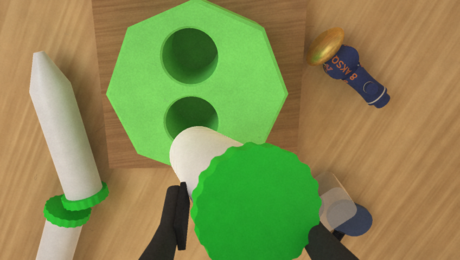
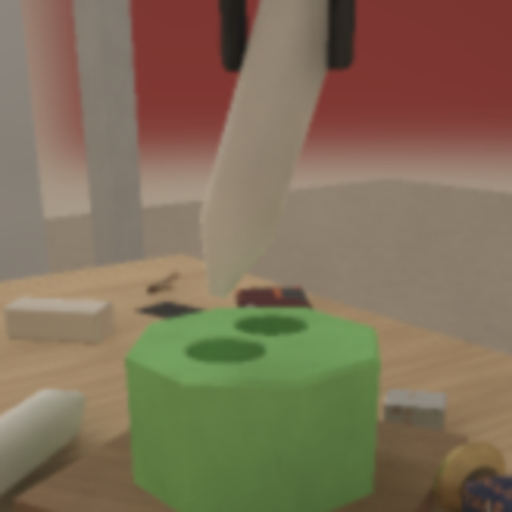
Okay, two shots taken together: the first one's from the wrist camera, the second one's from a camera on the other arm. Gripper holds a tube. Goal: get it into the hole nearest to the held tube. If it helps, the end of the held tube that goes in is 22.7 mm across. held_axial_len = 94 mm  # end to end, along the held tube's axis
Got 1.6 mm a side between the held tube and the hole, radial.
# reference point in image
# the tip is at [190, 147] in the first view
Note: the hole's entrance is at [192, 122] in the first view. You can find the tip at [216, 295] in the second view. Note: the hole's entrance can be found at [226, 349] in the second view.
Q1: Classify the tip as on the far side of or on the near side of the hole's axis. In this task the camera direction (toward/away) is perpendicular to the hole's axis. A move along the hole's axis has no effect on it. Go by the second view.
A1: Near side

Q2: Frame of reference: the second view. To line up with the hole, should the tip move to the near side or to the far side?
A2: Far side

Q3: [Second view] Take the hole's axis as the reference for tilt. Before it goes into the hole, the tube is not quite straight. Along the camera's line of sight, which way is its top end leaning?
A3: Away from the camera

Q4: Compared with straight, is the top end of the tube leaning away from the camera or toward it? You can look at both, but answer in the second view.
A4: Away

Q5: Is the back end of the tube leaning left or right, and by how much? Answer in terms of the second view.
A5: Right, 18°

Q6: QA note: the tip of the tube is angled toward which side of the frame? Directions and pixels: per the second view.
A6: Left
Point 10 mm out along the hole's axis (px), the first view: [190, 129]
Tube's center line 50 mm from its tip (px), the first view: [214, 169]
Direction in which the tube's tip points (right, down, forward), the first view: [-0.26, -0.10, 0.96]
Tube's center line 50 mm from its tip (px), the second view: [267, 125]
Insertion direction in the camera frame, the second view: [0.02, 0.91, 0.42]
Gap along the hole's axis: 18.7 mm
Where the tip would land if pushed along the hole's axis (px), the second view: [218, 354]
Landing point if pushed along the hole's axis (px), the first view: [192, 133]

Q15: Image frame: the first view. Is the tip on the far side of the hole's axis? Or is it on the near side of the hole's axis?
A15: Far side
